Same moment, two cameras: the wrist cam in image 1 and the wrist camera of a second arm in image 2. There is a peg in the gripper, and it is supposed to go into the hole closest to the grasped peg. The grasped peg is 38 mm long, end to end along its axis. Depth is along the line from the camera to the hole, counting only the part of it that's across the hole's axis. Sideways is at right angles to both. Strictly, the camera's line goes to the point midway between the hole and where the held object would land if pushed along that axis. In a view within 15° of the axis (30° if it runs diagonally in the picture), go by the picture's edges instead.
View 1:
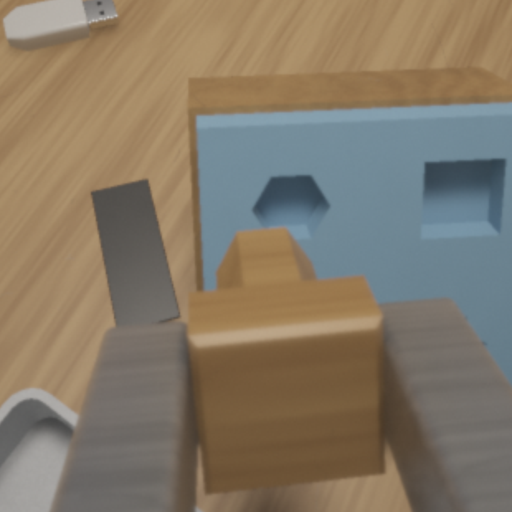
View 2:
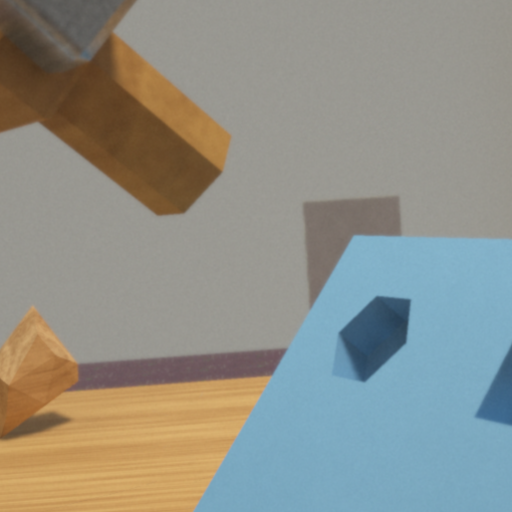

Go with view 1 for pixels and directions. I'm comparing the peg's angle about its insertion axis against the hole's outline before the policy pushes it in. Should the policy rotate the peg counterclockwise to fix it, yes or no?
No.

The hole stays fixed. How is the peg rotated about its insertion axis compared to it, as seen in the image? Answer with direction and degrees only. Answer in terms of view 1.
counterclockwise 3 degrees

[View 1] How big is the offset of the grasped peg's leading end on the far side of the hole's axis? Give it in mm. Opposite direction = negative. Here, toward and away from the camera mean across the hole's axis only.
-7

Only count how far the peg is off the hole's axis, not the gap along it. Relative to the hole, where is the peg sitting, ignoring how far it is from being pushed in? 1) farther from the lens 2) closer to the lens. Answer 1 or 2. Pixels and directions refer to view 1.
2

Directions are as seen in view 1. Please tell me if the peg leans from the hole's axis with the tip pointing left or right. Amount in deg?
0 degrees

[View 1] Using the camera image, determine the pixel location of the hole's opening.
x=291, y=208

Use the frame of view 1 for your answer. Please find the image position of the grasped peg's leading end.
x=264, y=267

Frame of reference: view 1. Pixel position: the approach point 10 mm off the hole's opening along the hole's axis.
x=297, y=226

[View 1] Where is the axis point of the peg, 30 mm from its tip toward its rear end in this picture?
x=284, y=373

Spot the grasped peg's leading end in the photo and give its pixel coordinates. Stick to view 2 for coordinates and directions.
x=194, y=176

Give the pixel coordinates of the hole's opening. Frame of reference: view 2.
x=371, y=337

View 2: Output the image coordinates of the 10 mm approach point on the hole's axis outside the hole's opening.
x=330, y=303

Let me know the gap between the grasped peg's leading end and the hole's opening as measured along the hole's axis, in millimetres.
37 mm

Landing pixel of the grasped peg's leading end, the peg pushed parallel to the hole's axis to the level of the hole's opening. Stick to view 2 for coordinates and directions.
x=350, y=307

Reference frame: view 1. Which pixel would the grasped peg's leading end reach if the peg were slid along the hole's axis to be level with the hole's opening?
x=248, y=189
